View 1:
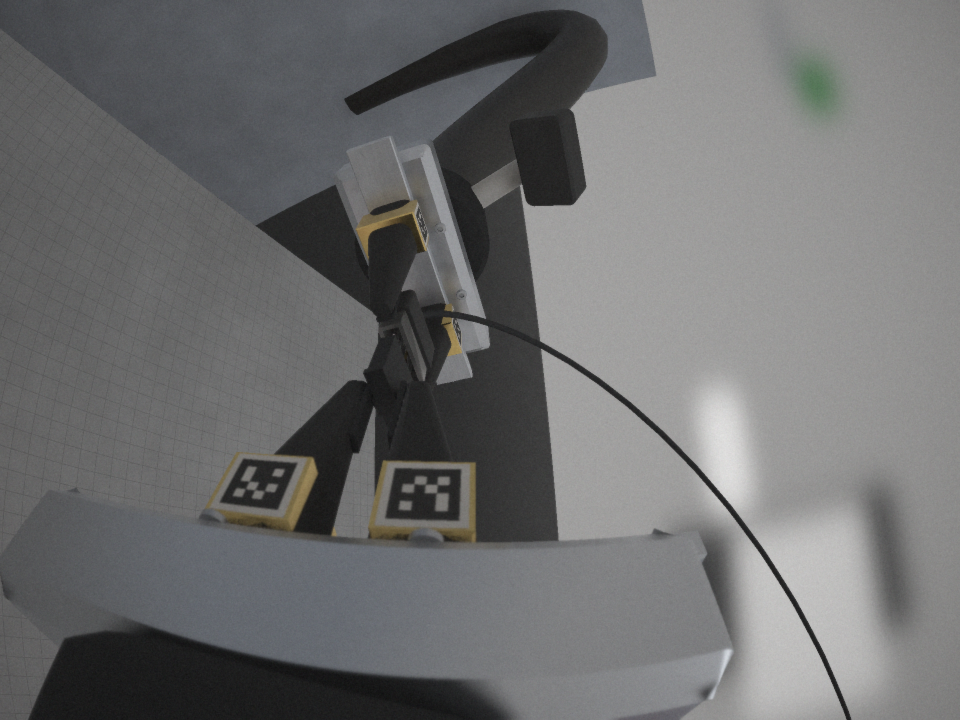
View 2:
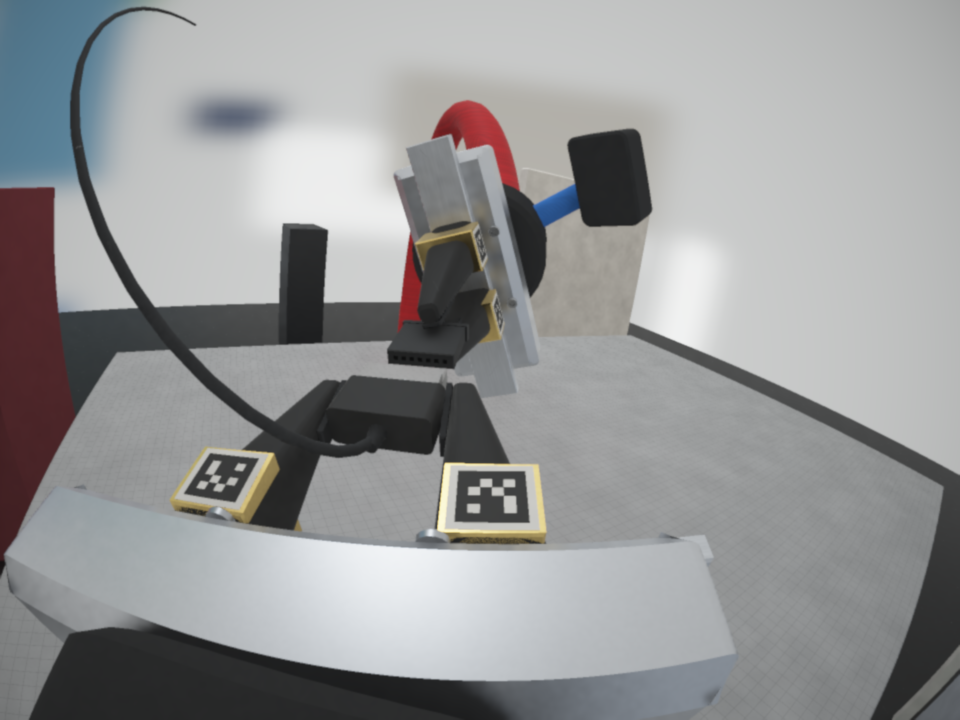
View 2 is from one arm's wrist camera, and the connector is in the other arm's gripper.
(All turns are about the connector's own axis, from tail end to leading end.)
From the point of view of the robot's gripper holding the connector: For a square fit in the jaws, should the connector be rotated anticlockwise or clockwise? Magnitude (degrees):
clockwise, 15°
